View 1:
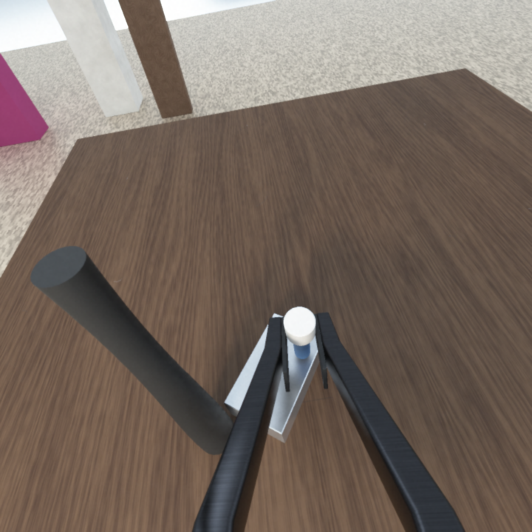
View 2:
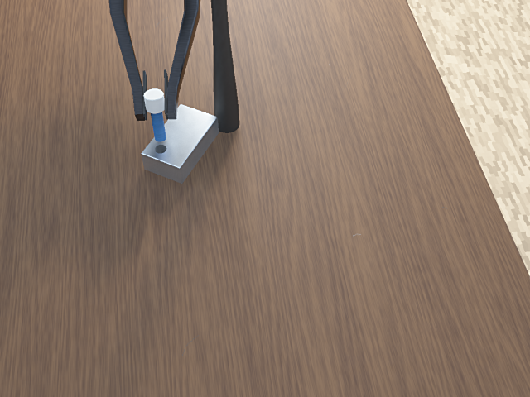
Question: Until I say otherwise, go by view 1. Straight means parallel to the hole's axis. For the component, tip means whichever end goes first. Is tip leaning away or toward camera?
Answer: away

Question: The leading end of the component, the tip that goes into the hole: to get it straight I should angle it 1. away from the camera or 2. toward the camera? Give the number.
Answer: 2

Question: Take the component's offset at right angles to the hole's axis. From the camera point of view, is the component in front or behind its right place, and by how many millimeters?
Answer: In front, 8.6 mm

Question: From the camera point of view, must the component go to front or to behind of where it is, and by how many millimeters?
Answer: To behind, 8.6 mm

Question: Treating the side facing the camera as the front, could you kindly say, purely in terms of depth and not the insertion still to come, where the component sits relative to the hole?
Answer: In front of it
